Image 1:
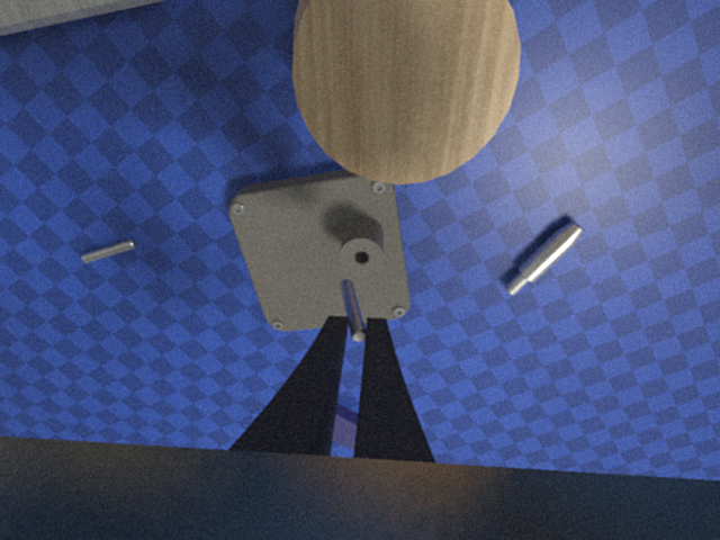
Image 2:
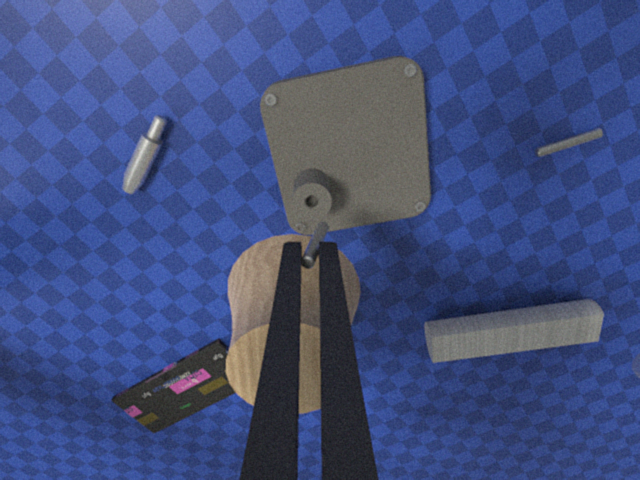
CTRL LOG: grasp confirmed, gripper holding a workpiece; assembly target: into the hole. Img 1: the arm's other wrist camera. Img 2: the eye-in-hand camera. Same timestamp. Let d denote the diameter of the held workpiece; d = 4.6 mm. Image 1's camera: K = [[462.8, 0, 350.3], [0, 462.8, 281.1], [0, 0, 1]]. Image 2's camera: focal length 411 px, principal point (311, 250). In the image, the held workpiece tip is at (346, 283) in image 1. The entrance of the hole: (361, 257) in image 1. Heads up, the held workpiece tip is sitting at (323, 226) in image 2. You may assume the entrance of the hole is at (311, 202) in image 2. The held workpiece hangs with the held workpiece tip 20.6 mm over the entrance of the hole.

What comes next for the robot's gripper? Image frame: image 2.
Swing the workpiece's back end 12° right, pivoting on its tip. Move the workpiece 4 mm left and 2 mm closer to the camera. Then guide it straight in.
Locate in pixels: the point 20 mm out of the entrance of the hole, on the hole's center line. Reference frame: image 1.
(359, 286)
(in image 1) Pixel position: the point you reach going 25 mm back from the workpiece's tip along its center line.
(357, 329)
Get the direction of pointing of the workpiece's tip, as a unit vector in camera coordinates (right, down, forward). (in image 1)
[-0.14, -0.54, 0.83]
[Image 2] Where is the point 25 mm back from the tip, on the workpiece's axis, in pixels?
(309, 258)
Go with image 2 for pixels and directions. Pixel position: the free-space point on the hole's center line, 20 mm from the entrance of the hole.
(311, 222)
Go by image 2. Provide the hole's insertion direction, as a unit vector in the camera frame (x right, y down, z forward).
[0.00, -0.49, 0.87]
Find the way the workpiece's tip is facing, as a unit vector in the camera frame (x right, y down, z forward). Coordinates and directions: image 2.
[0.21, -0.47, 0.86]
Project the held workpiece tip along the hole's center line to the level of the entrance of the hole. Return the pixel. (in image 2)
(322, 205)
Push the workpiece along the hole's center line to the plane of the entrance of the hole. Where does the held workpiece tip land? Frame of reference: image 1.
(350, 254)
